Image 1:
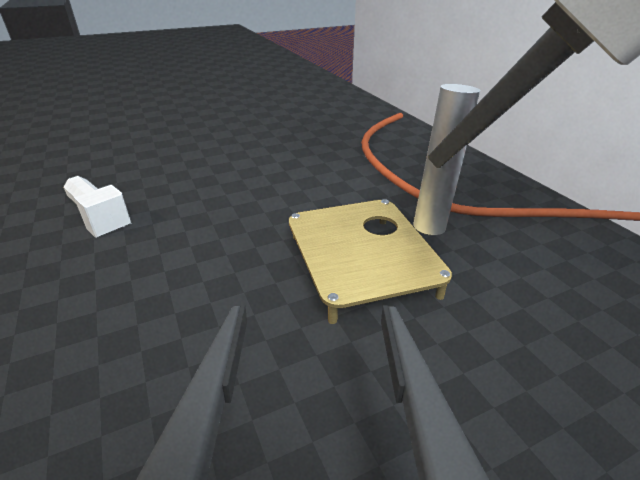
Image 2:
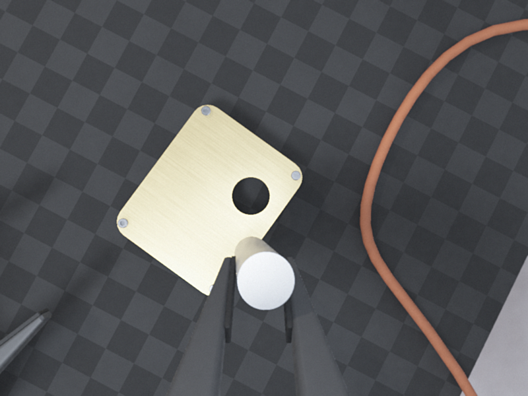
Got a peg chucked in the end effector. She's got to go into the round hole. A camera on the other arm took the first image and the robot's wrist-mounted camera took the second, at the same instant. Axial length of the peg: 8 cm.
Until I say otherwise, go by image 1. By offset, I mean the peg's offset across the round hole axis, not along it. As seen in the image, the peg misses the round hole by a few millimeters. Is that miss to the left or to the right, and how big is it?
To the right, 30 mm
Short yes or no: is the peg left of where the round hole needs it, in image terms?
No
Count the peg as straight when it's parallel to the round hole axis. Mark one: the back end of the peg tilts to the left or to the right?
right
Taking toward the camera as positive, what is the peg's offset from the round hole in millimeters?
13 mm
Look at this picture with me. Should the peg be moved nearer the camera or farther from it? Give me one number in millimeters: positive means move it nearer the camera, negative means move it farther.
-13 mm
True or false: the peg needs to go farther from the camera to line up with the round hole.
True
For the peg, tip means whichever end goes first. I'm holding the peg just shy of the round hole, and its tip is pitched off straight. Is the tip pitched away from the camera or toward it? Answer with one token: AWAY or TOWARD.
TOWARD
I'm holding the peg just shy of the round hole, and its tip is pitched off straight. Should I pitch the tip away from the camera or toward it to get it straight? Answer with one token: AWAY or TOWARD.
AWAY
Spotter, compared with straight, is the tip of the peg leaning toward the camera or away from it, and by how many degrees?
Toward the camera, 4.2°
